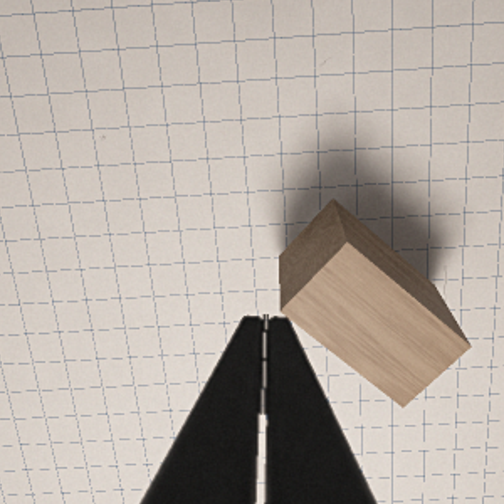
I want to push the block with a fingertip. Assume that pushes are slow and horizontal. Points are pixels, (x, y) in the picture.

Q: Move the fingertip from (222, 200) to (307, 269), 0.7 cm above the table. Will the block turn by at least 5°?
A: Yes
